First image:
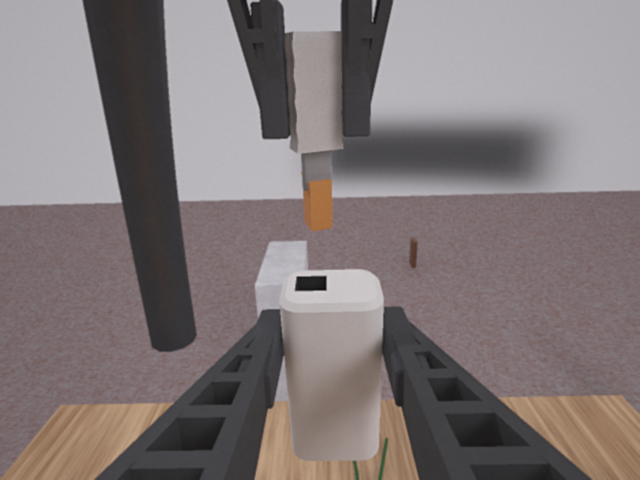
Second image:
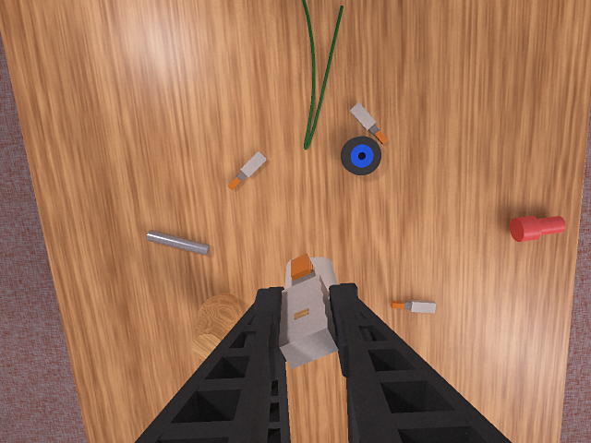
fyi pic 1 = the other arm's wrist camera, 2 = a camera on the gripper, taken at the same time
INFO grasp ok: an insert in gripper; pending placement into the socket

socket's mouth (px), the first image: [311, 283]
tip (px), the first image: [318, 226]
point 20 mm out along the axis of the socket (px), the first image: [307, 215]
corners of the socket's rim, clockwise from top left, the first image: [297, 276], [326, 275], [326, 290], [295, 291]
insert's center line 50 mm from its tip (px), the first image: [313, 65]
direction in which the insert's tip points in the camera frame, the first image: [0.02, 0.90, 0.43]
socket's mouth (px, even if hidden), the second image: [301, 318]
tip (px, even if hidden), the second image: [302, 263]
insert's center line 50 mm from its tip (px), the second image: [307, 331]
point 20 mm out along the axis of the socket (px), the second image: [302, 343]
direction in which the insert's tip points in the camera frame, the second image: [-0.01, -0.28, 0.96]
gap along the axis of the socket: 6.0 mm
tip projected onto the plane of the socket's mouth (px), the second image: [302, 258]
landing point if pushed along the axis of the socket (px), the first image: [318, 242]
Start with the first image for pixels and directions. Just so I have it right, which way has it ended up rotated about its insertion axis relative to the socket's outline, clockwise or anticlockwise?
Anticlockwise
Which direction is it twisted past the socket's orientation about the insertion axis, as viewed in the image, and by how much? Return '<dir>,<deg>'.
counterclockwise,21.8
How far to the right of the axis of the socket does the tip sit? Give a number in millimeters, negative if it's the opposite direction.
2.9
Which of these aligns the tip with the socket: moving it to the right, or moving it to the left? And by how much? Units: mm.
left, 2.9 mm
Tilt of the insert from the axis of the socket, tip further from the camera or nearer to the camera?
further
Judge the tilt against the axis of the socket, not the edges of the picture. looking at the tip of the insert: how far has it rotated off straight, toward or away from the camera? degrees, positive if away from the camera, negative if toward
+2.4°
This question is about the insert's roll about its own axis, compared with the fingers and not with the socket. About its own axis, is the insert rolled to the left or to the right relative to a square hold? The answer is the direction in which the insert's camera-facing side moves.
right
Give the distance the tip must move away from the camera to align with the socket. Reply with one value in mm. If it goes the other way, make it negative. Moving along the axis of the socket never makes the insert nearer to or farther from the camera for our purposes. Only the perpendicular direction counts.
-28.2
